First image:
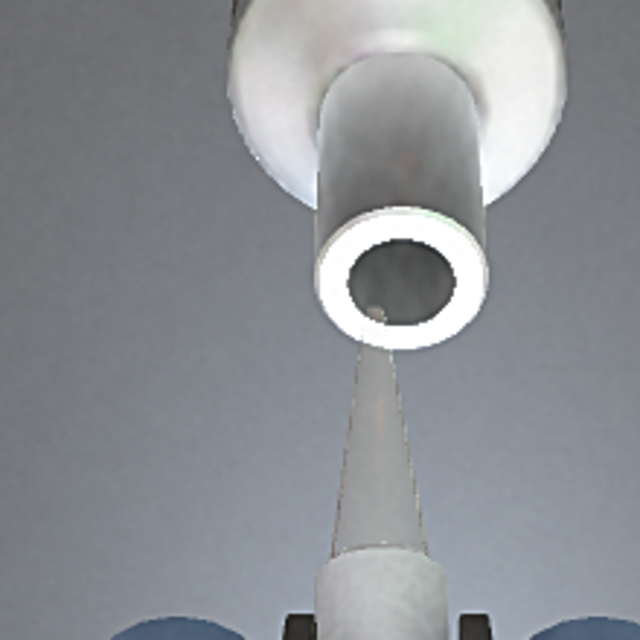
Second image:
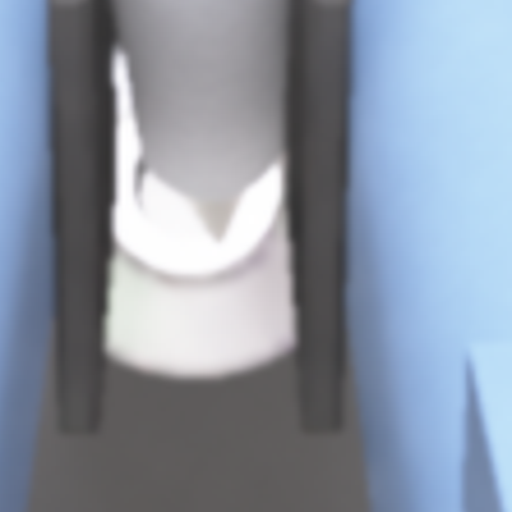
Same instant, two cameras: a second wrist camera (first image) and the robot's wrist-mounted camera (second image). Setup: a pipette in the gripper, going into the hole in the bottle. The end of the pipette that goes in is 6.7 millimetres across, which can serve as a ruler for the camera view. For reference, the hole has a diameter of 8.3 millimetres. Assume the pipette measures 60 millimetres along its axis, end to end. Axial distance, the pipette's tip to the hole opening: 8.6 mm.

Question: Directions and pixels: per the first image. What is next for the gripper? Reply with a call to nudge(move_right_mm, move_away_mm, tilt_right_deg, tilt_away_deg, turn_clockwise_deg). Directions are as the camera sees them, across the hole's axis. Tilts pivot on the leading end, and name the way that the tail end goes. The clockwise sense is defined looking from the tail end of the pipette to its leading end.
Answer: nudge(2.0, 4.2, -1, -15, 0)
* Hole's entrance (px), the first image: [401, 283]
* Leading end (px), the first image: [374, 312]
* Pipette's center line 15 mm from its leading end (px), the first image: [378, 495]
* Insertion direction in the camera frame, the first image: [-0.01, -0.76, 0.65]
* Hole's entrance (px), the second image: [189, 181]
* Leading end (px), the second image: [217, 236]
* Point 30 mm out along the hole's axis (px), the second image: [180, 150]
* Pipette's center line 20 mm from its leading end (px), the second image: [211, 137]
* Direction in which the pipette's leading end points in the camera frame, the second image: [0.02, 0.44, 0.90]
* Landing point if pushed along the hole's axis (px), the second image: [218, 240]
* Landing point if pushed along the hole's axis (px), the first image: [373, 238]
